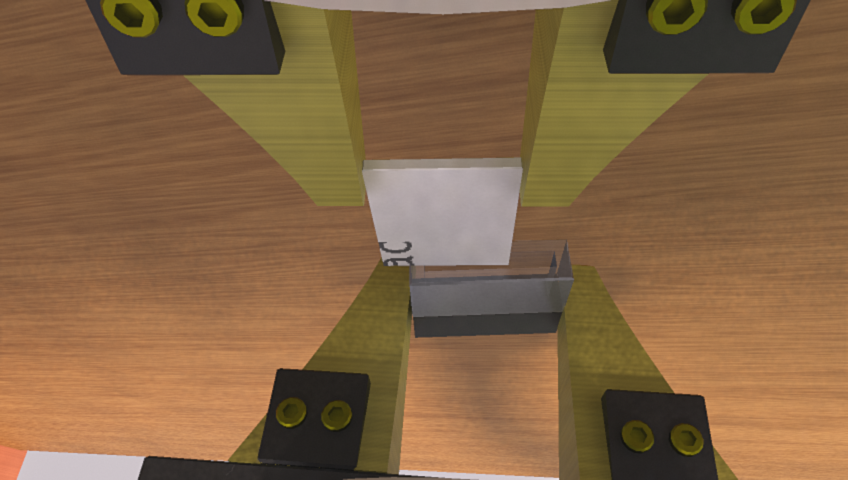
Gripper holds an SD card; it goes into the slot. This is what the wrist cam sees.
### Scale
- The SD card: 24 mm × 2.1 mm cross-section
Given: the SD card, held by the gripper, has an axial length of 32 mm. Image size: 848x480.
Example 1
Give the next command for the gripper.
Swing the SD card's tail end 4° to the far side, pivoting on its leading end. Roll it 2° counterclockwise, as seen from its tail end. Shift the SD card 8 mm right and 1 mm to the far side. Then guide it straight in.

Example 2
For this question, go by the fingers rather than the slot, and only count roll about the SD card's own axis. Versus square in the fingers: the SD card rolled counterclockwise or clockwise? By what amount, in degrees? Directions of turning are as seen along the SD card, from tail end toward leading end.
0°
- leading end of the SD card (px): [445, 260]
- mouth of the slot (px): [489, 260]
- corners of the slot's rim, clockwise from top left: [423, 255], [554, 250], [557, 266], [424, 271]
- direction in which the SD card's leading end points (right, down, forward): [0.05, 0.48, 0.87]

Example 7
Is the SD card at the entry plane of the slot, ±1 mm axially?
yes
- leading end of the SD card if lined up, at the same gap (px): [489, 259]
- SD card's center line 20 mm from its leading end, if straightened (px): [445, 198]
